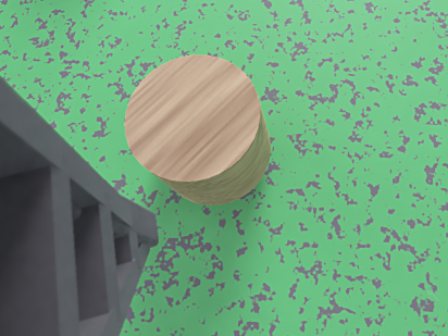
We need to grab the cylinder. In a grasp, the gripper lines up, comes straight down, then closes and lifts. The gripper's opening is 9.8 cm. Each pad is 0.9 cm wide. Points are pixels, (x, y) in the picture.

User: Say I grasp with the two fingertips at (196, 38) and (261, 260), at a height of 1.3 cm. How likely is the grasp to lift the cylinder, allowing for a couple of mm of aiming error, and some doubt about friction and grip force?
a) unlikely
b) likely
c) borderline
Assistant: b
